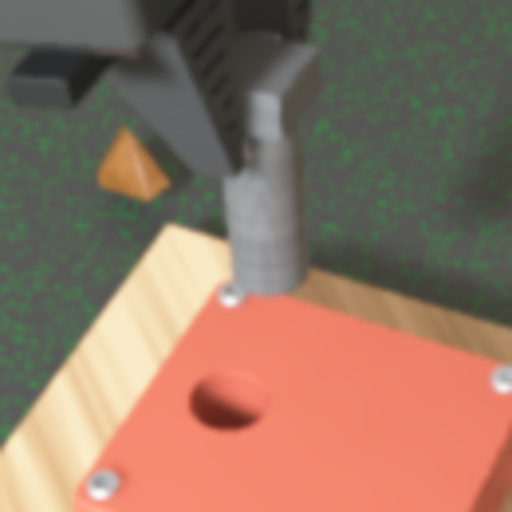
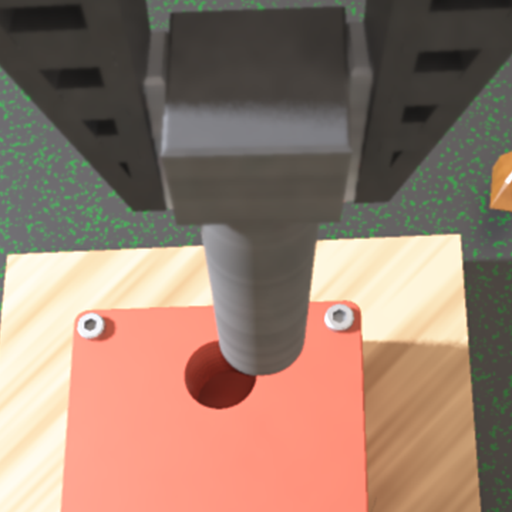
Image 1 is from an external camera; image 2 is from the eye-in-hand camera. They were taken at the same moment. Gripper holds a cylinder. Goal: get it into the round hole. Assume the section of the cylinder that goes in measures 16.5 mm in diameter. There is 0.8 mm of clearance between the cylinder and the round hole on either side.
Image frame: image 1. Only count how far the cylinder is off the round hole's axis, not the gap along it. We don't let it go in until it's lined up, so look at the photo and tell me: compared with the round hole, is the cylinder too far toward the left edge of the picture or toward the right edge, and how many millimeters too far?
Toward the right edge, 9.9 mm
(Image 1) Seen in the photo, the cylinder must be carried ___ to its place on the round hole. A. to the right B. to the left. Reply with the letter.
B
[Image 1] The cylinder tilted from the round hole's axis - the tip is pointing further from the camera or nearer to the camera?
nearer
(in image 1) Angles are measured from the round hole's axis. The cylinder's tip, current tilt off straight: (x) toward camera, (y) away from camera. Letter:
x
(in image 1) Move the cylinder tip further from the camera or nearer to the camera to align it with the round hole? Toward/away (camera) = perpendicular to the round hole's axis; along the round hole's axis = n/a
nearer
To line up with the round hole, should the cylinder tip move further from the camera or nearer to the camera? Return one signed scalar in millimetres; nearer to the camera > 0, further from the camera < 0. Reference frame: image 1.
8.1
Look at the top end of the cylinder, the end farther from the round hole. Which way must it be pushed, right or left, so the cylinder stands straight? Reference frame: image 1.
Right
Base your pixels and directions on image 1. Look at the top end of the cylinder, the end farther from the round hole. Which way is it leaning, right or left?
Left
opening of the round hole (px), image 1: (229, 400)
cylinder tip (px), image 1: (271, 276)
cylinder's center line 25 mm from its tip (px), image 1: (264, 183)
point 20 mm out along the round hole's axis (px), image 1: (226, 335)
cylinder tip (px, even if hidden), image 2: (262, 339)
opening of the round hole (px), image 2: (220, 374)
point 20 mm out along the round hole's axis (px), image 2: (208, 337)
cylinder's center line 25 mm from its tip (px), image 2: (260, 258)
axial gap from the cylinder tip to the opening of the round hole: 28.9 mm
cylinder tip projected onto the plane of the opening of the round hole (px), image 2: (268, 392)
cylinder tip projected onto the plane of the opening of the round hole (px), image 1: (273, 371)
